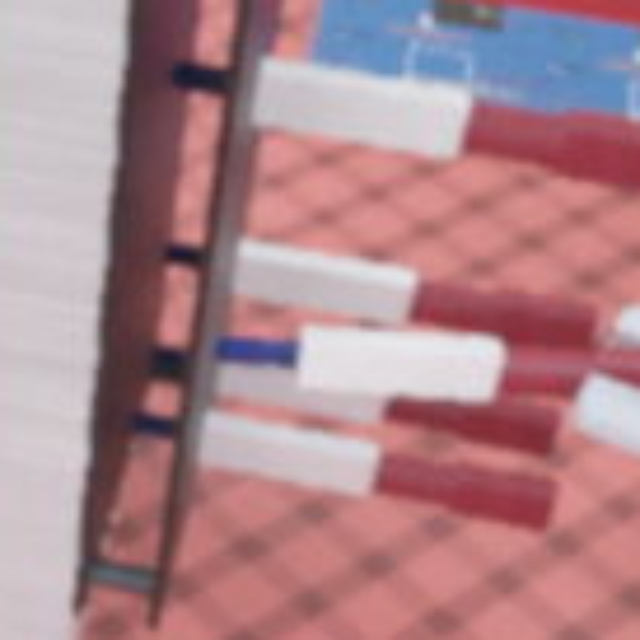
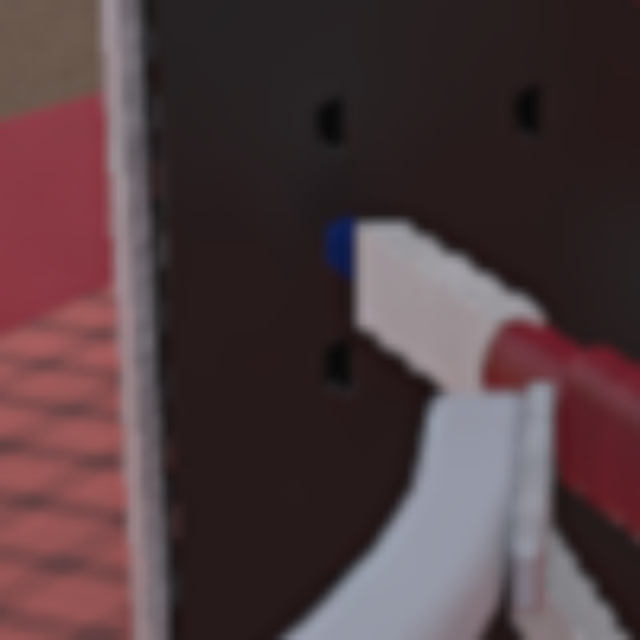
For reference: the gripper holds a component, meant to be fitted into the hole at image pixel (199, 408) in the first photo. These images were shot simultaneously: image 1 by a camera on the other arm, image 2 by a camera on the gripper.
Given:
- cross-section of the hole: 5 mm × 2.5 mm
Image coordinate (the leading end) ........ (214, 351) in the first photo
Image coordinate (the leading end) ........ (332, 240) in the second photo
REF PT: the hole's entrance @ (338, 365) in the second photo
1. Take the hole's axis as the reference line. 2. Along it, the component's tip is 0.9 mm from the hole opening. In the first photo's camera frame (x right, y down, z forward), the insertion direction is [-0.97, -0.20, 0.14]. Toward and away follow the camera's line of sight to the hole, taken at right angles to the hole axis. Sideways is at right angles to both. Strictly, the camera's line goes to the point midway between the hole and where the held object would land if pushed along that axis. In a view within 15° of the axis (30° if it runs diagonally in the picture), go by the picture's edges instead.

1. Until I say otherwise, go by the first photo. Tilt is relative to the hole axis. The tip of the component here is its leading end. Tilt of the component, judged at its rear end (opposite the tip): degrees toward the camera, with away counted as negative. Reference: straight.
-8°
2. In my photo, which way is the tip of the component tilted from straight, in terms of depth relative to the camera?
Toward the camera
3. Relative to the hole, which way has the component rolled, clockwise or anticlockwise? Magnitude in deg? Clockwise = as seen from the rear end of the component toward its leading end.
Hard to tell from this view: somewhere between 17° clockwise and 14° anticlockwise. A closer look or another angle would help.
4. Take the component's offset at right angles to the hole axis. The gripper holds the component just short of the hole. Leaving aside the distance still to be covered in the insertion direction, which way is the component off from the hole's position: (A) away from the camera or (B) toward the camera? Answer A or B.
B
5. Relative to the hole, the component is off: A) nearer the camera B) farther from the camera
A
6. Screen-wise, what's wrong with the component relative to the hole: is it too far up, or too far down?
It's too far up on the screen.
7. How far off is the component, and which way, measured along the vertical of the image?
9 mm toward the top
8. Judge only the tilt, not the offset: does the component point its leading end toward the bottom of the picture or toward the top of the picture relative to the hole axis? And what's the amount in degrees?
Down, 7°
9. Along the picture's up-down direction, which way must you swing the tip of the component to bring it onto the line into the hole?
Upward
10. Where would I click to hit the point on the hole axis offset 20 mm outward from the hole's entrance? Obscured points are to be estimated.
(328, 434)
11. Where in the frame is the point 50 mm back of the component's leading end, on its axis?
(552, 374)
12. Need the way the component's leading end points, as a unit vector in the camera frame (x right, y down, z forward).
[-1.00, -0.07, 0.02]
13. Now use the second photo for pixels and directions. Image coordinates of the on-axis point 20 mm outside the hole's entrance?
(377, 437)
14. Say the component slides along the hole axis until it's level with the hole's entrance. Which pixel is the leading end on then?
(331, 237)
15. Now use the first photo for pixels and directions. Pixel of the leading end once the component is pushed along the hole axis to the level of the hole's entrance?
(208, 349)
